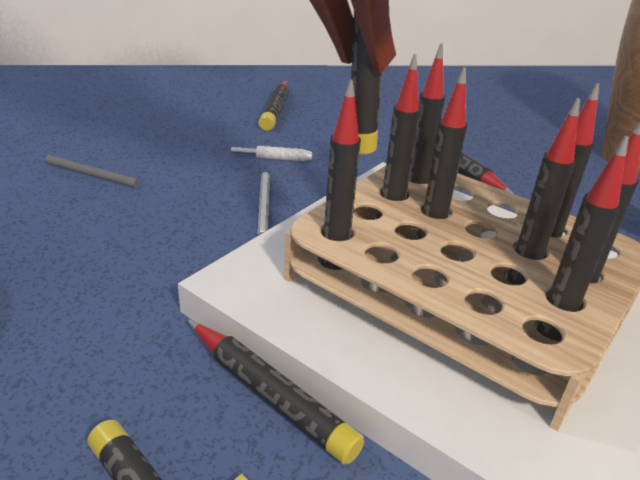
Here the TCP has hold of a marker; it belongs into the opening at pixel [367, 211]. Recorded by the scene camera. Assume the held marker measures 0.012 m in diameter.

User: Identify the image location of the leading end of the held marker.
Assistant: (362, 149)

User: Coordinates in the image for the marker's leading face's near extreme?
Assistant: (361, 154)

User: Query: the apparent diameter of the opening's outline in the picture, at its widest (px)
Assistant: 31

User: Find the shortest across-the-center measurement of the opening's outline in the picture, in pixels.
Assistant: 16

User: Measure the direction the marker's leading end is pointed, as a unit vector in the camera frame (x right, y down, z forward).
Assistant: [-0.01, 0.83, 0.56]

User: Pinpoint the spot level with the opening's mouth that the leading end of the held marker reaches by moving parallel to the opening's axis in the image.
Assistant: (354, 218)

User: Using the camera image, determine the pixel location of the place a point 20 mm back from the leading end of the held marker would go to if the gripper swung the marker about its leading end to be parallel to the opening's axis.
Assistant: (366, 103)

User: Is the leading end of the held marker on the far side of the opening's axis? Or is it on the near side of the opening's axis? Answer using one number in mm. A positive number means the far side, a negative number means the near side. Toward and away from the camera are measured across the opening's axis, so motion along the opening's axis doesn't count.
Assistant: -8

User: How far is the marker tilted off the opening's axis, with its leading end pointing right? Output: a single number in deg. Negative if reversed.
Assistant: 3

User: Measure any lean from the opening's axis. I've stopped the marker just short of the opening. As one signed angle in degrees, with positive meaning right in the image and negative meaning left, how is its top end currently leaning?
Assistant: -3°

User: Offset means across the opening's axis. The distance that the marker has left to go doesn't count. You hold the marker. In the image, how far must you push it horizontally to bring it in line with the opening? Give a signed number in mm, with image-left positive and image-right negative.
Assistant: -5 mm

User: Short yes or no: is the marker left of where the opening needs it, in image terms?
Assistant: Yes
